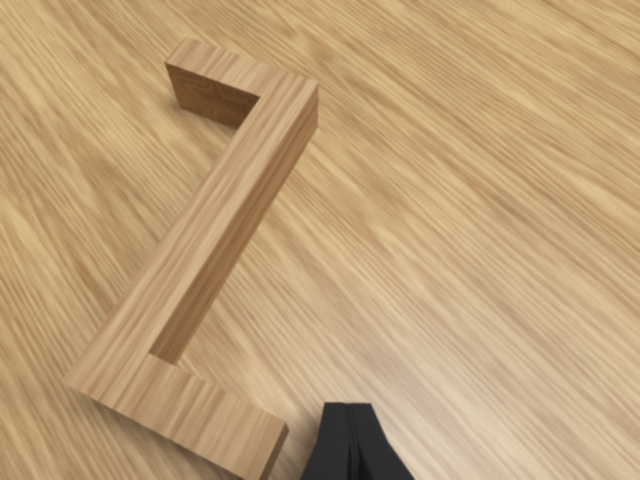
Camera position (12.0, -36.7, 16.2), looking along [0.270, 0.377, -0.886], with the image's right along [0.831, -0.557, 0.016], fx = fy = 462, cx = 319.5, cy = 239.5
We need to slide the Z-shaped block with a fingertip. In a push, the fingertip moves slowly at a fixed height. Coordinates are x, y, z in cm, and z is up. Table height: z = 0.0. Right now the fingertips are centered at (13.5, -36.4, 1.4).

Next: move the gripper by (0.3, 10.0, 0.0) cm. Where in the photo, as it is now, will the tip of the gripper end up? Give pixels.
(201, 196)

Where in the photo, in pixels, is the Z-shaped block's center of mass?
(219, 224)

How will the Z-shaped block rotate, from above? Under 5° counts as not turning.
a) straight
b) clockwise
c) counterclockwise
a

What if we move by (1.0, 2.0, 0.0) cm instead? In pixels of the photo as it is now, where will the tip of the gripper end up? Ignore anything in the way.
(336, 364)
